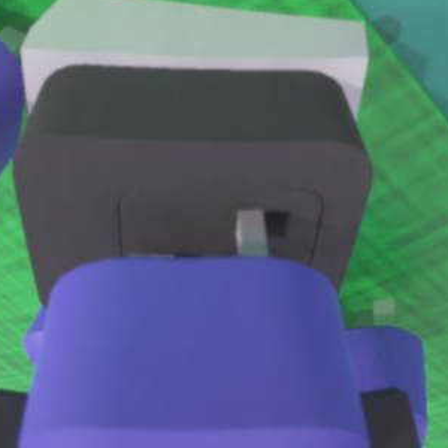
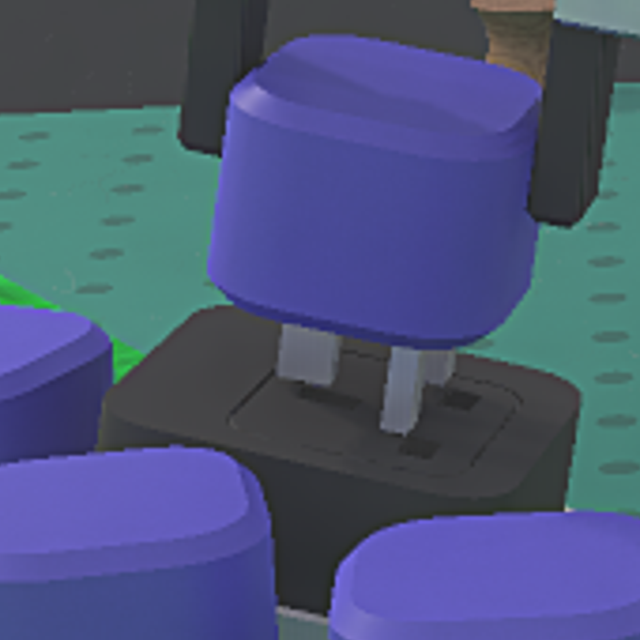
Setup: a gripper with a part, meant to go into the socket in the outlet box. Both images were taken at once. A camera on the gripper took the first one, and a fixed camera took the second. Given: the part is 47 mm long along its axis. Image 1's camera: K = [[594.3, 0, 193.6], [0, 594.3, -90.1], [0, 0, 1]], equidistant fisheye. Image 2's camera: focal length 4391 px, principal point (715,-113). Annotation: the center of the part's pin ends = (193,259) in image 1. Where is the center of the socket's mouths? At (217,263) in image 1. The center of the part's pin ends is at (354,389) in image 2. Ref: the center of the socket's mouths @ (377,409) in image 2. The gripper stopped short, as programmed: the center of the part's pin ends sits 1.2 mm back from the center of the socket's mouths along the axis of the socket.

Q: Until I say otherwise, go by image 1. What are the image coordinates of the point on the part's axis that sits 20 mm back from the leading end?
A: (193,349)
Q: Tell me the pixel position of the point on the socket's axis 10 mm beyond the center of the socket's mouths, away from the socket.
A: (218,304)
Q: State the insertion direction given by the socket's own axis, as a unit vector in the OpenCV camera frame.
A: [0.00, -0.30, 0.95]
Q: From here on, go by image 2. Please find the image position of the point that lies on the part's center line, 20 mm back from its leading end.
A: (373,261)
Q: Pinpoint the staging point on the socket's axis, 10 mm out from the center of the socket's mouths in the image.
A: (387,345)
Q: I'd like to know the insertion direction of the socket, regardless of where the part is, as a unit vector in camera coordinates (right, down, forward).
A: [-0.16, 0.96, 0.23]
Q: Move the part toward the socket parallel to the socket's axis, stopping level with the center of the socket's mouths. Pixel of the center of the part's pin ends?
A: (353,397)
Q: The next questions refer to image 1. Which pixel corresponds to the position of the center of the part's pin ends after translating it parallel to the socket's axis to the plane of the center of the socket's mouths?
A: (193,255)
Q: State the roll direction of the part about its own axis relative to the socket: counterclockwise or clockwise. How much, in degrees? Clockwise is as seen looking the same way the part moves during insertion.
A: 2° counterclockwise
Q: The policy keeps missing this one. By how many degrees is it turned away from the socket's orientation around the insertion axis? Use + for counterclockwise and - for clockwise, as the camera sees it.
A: 2°
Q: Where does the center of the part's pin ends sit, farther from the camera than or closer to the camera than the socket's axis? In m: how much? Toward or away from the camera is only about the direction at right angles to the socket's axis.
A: 0.003 m closer
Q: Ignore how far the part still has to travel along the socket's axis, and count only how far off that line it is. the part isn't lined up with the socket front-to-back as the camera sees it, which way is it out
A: forward, toward the camera
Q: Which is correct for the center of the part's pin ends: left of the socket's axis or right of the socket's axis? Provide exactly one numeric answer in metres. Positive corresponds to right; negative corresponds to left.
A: -0.004
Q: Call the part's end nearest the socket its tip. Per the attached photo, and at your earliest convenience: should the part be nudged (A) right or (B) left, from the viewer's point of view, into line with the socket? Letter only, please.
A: A
